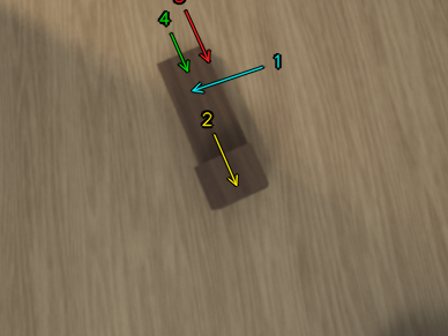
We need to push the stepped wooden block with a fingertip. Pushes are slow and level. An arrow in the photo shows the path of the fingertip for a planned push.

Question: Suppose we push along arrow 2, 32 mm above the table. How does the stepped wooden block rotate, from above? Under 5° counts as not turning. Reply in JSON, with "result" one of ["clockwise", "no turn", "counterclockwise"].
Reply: {"result": "no turn"}
